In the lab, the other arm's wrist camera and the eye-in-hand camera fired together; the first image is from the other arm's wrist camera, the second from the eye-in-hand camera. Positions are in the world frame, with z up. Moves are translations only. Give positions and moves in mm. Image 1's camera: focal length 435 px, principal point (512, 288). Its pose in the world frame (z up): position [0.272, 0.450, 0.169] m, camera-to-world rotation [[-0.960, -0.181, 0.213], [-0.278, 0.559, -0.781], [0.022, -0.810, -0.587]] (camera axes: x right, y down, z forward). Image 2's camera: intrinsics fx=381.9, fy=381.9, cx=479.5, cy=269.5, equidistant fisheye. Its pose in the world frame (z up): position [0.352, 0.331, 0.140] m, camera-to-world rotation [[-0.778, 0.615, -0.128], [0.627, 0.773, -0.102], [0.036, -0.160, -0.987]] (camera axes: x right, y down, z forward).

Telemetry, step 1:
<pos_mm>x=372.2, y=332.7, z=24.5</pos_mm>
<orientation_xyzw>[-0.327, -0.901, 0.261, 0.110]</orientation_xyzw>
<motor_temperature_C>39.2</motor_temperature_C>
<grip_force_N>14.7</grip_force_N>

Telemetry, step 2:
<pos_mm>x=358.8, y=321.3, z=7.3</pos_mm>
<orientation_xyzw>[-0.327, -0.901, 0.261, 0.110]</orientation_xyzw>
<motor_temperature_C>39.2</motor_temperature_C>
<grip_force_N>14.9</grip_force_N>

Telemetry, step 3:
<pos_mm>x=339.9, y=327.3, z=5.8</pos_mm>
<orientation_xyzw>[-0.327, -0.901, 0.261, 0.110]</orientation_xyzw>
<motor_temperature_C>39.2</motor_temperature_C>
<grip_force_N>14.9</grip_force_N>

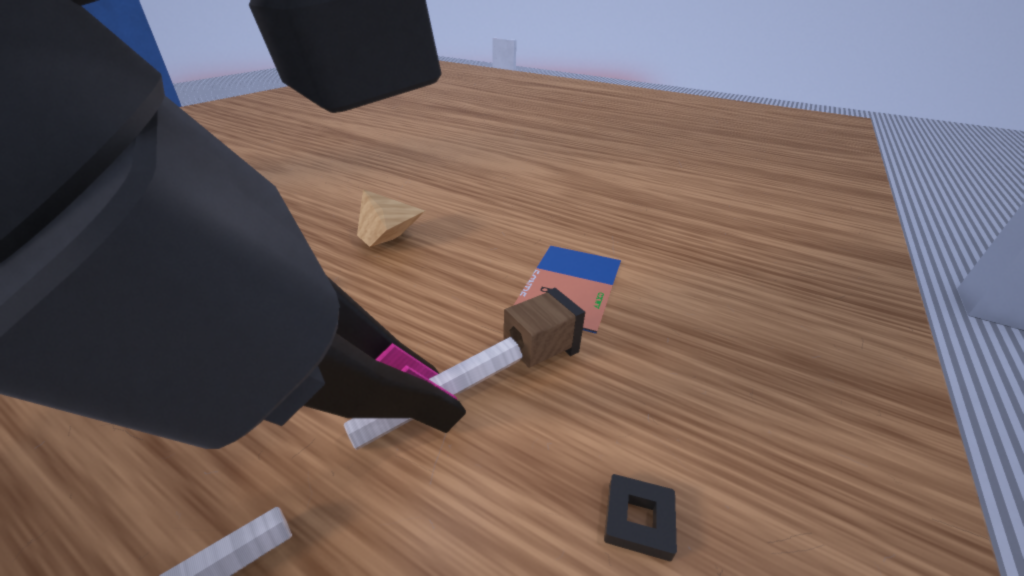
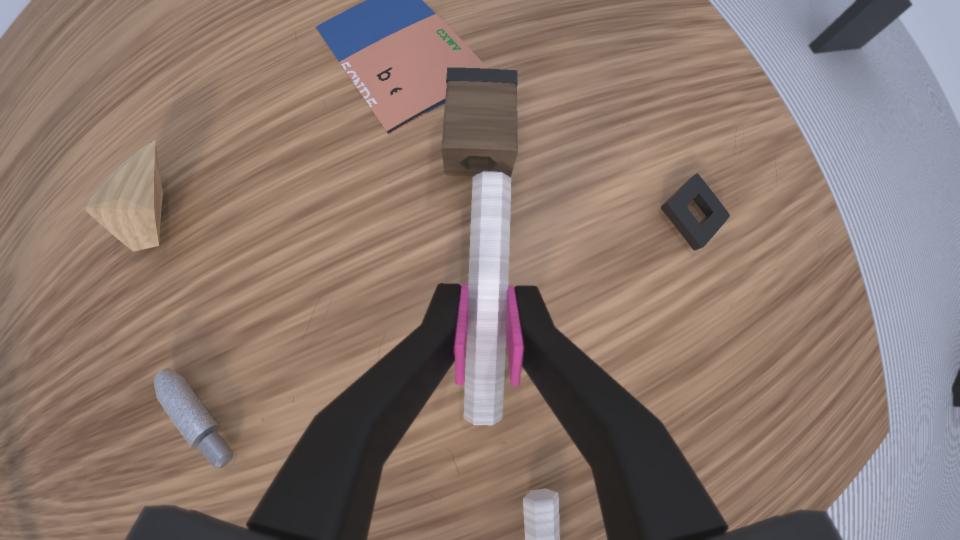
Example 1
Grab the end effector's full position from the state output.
x=339.9, y=327.3, z=5.8
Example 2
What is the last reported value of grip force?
14.9 N
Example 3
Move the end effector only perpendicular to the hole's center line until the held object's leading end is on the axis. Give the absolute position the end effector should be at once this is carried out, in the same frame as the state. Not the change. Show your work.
Now at x=339.9, y=327.3, z=5.8
Move by x=3.7, y=-3.1, z=1.4
x: 339.9 + 3.7 = 343.6
y: 327.3 - 3.1 = 324.2
z: 5.8 + 1.4 = 7.2
Final answer: x=343.6, y=324.2, z=7.2
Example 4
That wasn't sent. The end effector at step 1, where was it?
x=372.2, y=332.7, z=24.5
